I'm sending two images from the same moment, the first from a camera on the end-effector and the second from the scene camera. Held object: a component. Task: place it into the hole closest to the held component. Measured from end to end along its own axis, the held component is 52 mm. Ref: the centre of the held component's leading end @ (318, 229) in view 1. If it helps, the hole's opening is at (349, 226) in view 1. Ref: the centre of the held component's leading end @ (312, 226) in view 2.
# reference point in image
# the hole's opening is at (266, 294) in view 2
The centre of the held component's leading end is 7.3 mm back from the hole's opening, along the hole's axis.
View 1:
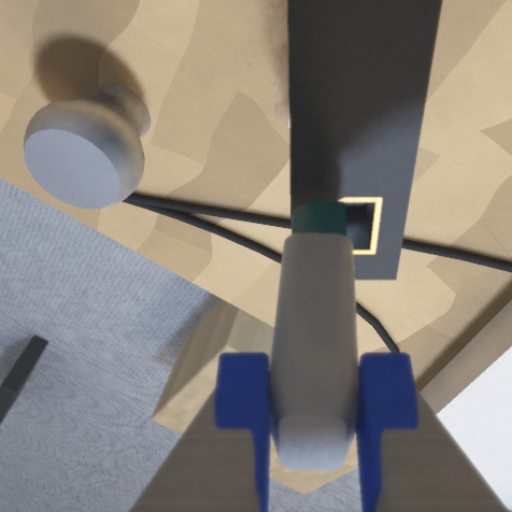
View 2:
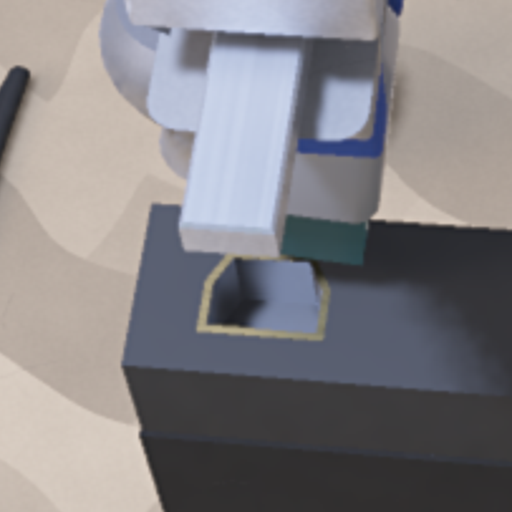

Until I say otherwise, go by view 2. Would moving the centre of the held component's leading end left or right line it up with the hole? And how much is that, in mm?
Left, 8.4 mm

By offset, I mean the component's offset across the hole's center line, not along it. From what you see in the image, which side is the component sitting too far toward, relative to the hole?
The right

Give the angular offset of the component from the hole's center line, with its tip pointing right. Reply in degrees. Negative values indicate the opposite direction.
-7

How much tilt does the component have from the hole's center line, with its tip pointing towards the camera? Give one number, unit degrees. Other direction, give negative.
1

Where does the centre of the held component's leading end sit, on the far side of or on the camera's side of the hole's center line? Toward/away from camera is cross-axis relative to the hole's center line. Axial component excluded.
Far side
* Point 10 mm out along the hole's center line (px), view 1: (352, 257)
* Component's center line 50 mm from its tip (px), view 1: (312, 430)
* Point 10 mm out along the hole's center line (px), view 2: (259, 261)
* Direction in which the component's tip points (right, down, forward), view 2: [-0.04, 0.55, 0.84]
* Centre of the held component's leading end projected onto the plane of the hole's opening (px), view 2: (316, 251)
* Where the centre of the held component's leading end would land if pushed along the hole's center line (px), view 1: (317, 207)

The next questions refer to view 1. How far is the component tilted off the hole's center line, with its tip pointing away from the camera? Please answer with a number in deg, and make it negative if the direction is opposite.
7

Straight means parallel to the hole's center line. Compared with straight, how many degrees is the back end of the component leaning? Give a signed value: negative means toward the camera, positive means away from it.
-7°
